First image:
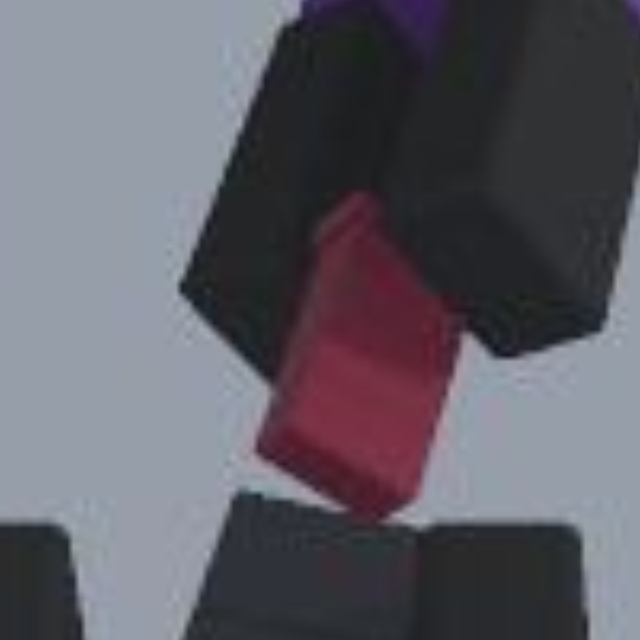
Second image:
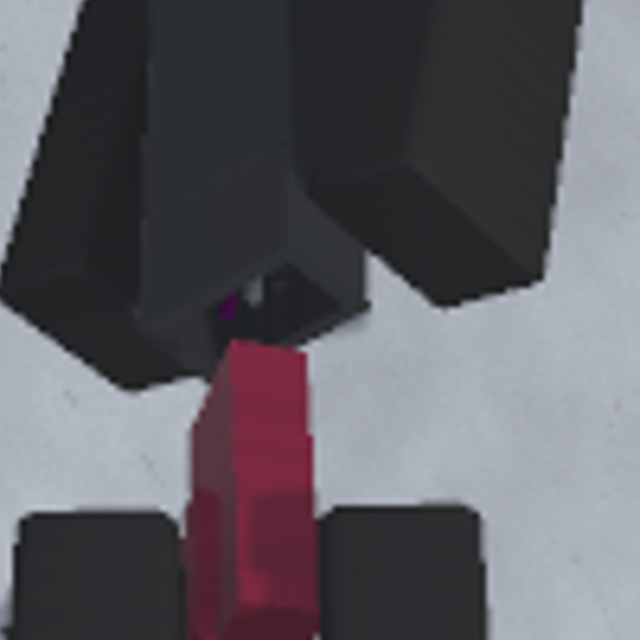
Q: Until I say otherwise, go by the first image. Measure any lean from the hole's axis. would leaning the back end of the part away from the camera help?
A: yes
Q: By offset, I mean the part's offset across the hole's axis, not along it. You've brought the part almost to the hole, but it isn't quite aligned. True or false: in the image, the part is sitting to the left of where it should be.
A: True
